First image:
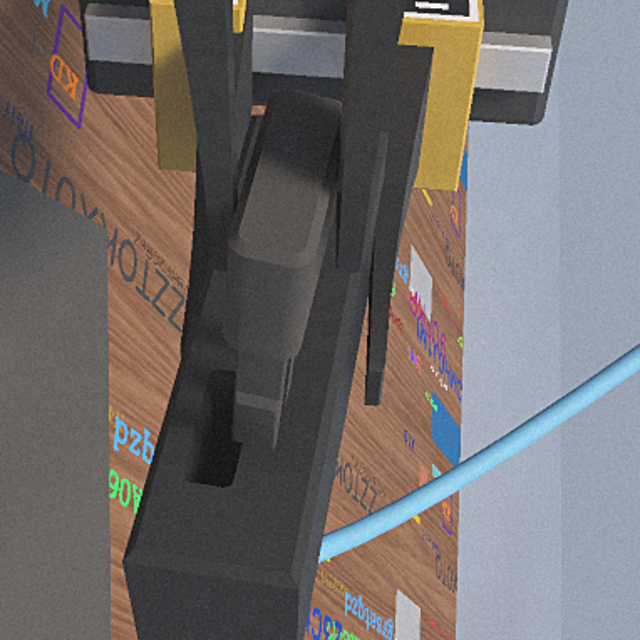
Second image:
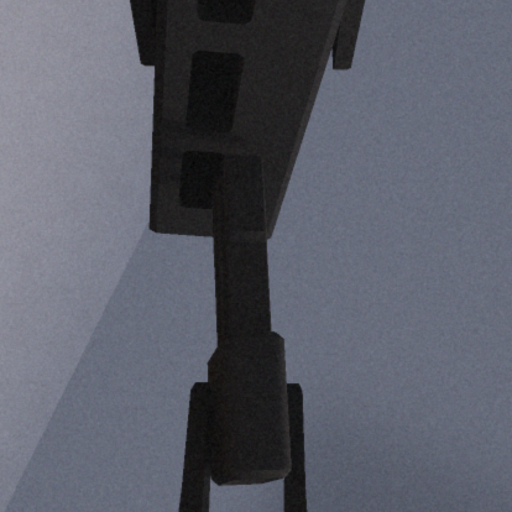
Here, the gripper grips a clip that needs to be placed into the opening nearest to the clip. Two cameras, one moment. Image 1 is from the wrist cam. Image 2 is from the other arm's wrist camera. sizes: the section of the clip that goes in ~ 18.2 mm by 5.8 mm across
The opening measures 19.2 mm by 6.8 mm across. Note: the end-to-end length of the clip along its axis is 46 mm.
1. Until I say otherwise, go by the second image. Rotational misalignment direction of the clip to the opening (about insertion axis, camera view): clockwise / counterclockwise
clockwise
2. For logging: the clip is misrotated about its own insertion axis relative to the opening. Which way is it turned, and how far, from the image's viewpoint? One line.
clockwise 2 degrees
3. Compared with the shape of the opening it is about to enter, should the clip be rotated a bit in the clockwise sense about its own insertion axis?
No
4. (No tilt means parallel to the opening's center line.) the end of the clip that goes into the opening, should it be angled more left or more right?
right
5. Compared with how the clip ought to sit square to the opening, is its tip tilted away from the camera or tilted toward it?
Toward it
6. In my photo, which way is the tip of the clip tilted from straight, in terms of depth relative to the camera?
Toward the camera
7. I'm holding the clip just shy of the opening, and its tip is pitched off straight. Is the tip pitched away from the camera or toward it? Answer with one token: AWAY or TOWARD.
TOWARD
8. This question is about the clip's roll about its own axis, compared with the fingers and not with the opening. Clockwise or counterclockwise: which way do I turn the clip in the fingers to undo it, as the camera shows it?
counterclockwise
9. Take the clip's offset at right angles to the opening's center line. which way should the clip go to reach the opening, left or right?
left
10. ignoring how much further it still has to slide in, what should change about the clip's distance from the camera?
make it farther
